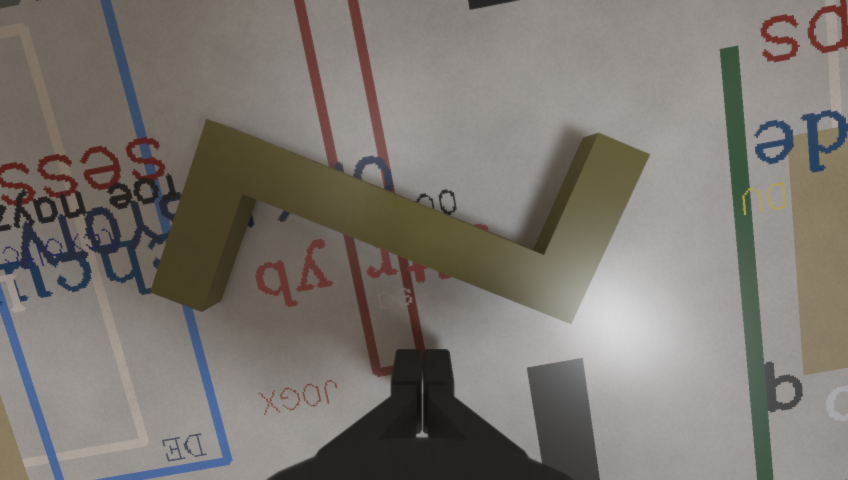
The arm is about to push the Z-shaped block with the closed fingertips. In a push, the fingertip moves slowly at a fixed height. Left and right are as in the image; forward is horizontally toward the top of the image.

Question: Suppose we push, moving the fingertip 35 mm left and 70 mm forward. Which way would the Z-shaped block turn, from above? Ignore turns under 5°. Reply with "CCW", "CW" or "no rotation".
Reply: CW

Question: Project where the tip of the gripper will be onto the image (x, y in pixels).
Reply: (299, 135)

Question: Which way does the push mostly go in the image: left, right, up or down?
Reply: up

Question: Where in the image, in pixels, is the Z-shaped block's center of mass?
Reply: (396, 223)

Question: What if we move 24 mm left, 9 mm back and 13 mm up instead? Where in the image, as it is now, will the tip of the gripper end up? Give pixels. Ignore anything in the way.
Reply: (334, 424)
